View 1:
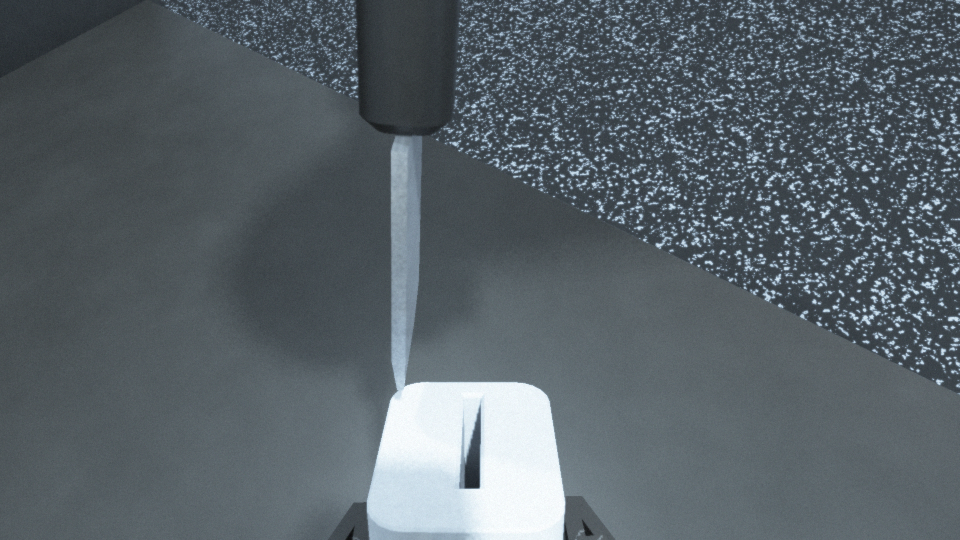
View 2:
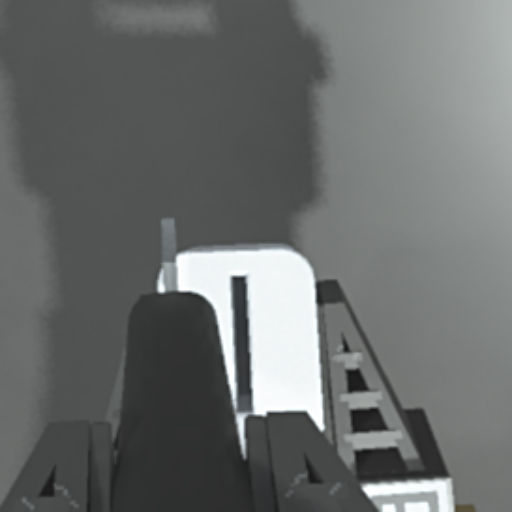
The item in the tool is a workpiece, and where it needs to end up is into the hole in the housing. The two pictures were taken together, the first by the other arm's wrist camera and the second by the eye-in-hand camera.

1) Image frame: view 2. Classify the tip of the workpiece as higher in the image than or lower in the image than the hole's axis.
higher
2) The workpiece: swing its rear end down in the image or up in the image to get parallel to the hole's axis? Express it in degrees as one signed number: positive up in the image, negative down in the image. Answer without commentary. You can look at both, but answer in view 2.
10
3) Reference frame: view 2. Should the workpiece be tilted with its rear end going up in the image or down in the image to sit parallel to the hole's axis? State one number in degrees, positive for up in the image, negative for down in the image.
10
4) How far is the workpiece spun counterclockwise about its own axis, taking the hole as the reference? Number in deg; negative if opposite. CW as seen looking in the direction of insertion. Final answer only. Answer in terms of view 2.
0
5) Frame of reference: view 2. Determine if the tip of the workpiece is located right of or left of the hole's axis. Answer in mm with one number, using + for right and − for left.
-11.8
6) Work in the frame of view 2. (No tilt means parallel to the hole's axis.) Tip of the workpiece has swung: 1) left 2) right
1
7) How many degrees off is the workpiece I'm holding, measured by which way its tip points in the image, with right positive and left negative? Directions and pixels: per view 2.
-5°
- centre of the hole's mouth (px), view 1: [471, 435]
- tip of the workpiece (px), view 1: [406, 355]
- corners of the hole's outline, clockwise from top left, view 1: [463, 394], [481, 394], [480, 486], [458, 485]
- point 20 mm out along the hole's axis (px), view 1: [470, 321]
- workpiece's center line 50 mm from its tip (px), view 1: [409, 59]
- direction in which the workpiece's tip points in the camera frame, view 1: [-0.06, 0.84, 0.54]
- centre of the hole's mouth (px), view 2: [241, 343]
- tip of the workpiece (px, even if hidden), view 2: [170, 276]
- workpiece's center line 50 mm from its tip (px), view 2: [174, 361]
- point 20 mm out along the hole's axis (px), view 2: [239, 355]
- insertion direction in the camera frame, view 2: [0.08, 0.16, 0.98]
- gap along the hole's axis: 7.4 mm
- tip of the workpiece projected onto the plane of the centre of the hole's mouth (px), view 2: [173, 274]
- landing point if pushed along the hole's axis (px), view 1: [407, 392]
